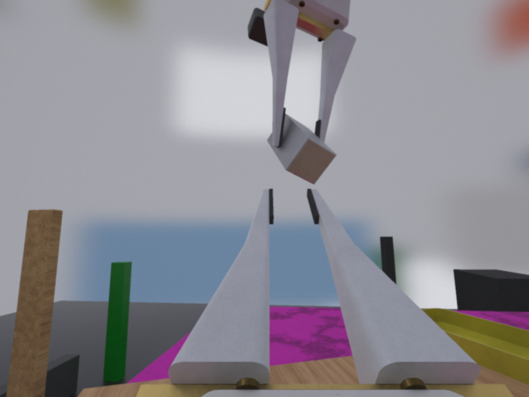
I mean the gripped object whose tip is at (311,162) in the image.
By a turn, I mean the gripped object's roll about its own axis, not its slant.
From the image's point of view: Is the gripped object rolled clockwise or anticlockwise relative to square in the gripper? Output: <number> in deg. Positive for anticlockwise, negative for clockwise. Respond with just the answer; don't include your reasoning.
-12.8
